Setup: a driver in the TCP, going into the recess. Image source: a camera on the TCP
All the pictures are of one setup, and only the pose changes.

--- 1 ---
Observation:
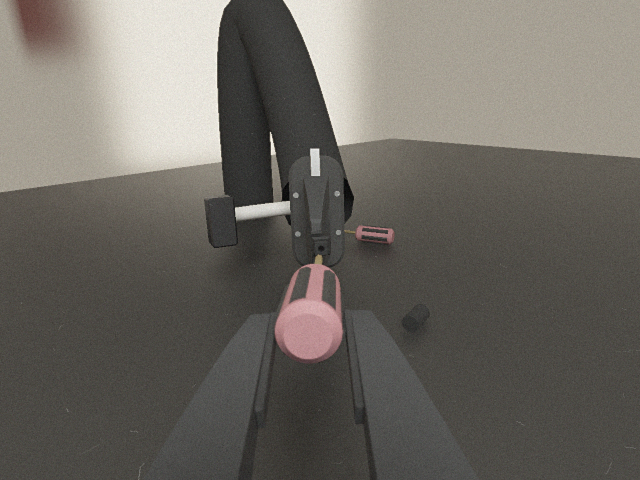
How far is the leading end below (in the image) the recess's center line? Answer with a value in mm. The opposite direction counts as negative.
+2

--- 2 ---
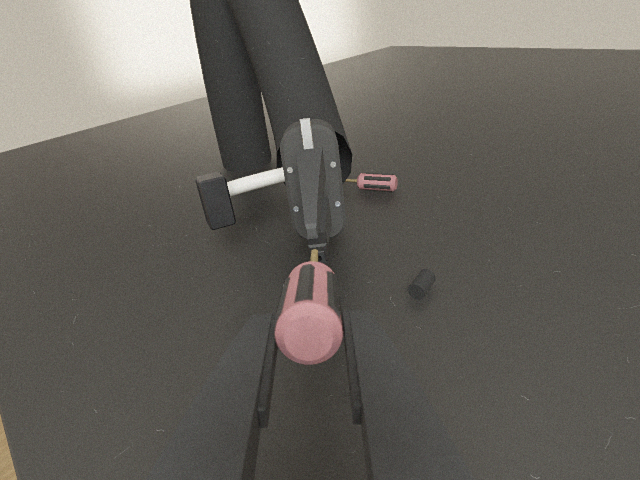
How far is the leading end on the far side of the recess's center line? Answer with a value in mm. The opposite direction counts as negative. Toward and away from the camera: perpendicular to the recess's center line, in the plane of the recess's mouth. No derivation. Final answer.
-5

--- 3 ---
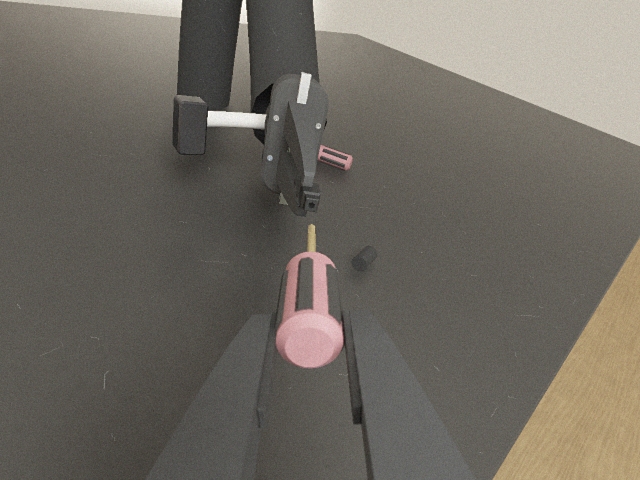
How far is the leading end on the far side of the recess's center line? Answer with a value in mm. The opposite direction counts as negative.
+1

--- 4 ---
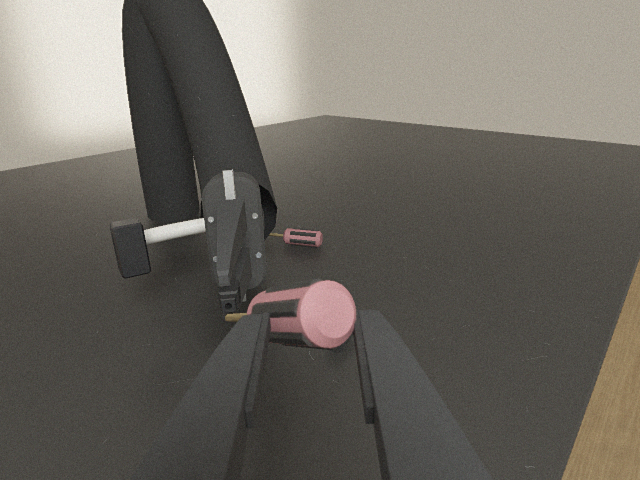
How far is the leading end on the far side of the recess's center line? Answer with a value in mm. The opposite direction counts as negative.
+2

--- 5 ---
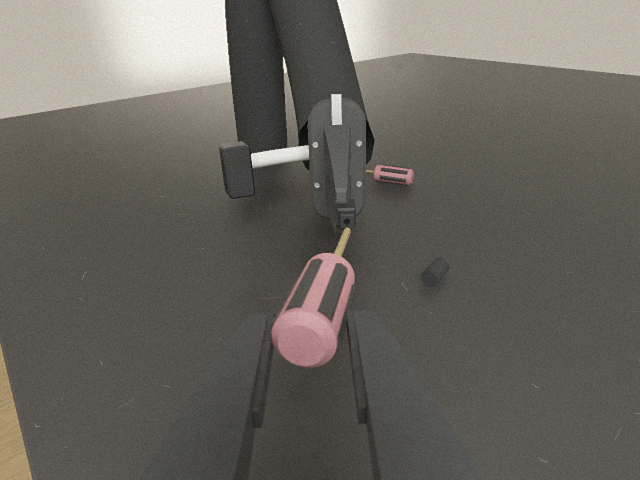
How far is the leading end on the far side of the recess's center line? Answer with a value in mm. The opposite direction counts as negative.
+1
